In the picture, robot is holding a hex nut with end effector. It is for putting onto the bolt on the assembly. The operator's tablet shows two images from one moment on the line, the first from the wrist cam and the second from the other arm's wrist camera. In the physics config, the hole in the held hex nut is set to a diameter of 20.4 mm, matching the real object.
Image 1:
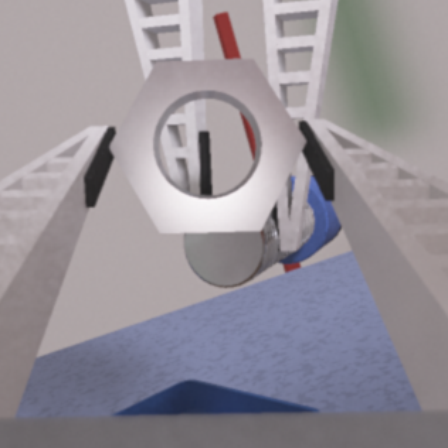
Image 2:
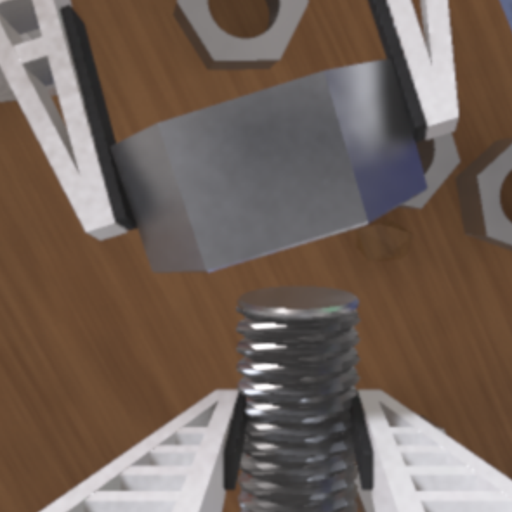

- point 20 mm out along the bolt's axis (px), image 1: [195, 254]
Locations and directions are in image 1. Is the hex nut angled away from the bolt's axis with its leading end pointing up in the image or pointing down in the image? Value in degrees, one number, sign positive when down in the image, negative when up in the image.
-3
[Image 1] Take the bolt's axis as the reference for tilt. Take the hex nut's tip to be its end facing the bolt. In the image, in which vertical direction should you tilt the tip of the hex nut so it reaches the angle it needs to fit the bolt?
Down
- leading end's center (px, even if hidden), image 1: [207, 146]
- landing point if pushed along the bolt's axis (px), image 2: [289, 329]
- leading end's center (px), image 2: [289, 232]
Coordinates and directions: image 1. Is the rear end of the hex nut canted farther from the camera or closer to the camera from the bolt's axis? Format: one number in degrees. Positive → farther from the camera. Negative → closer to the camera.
-17
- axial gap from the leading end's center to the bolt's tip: 12.9 mm
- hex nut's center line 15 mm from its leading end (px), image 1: [207, 144]
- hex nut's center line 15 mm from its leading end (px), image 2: [254, 118]
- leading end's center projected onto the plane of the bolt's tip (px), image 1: [224, 148]
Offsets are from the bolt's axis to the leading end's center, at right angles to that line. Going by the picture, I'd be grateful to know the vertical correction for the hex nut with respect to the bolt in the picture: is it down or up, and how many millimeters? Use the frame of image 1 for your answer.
Down, 21.1 mm
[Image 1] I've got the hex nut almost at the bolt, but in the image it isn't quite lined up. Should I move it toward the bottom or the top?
bottom
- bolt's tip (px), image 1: [223, 244]
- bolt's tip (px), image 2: [297, 296]
